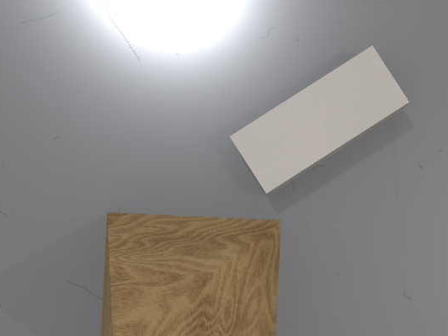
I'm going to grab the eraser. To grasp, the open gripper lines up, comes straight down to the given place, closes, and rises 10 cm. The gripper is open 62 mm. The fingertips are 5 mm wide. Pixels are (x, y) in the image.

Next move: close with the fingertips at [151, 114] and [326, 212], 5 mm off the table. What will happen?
A finger catches its edge, and pushes it aside.
